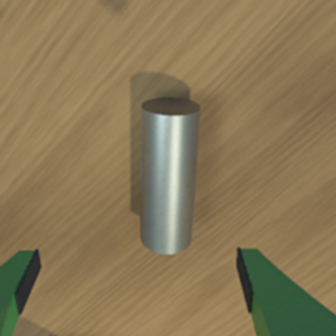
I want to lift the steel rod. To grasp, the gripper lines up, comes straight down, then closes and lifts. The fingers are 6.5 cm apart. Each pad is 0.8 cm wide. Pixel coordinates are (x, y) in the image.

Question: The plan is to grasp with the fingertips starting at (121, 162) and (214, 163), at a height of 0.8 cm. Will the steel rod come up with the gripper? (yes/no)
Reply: yes
